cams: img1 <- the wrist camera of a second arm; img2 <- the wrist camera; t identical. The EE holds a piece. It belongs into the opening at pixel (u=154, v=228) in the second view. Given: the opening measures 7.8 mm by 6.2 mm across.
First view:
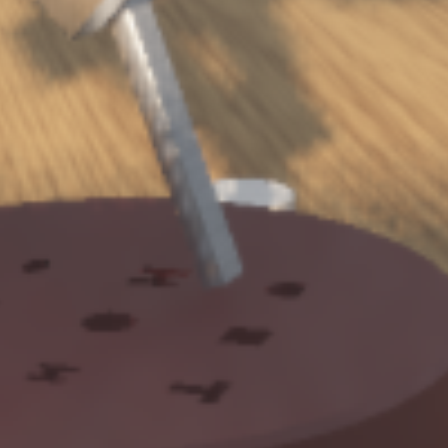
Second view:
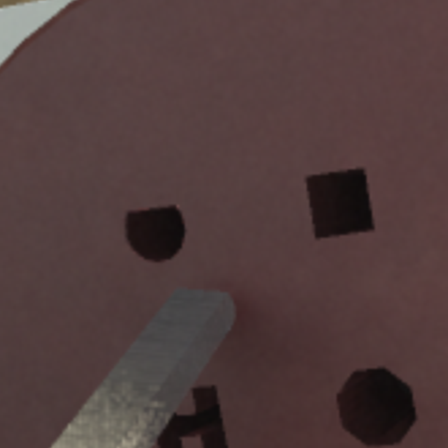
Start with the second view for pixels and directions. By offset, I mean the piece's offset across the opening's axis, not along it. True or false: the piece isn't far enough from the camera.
True
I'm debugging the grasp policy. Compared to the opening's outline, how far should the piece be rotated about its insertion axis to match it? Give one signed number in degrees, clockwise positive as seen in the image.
-11°
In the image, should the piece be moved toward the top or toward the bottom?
Top
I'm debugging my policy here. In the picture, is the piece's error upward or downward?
Downward
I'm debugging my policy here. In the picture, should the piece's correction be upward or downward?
Upward
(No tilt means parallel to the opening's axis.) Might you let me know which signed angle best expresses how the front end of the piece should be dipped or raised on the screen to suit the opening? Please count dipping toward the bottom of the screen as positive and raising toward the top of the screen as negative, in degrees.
+20°
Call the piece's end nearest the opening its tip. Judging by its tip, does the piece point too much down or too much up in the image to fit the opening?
up
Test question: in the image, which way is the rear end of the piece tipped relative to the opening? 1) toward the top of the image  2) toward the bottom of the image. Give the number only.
2
